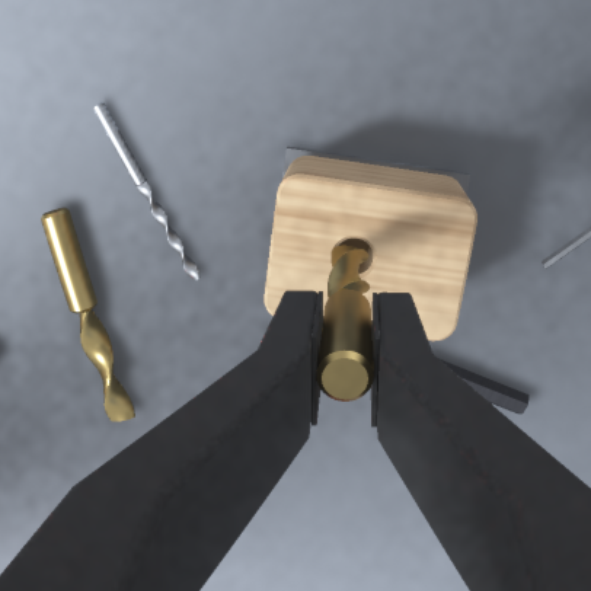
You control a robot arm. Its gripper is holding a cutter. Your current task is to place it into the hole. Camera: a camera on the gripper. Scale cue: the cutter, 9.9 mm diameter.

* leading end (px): (349, 254)
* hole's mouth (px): (353, 257)
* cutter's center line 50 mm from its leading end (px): (347, 325)
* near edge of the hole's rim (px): (354, 238)
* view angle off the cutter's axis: 16.7°
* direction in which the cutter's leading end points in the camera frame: [0.02, -0.22, 0.98]
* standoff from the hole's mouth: 1.3 mm
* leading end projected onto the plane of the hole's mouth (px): (350, 252)
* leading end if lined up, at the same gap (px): (353, 259)
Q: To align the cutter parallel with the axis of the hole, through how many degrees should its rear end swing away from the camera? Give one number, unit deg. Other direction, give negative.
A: 0.0
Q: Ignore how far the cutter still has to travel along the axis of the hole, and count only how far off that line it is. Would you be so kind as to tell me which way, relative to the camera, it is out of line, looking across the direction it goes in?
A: Toward the camera
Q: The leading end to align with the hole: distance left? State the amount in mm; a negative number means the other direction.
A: -1.0
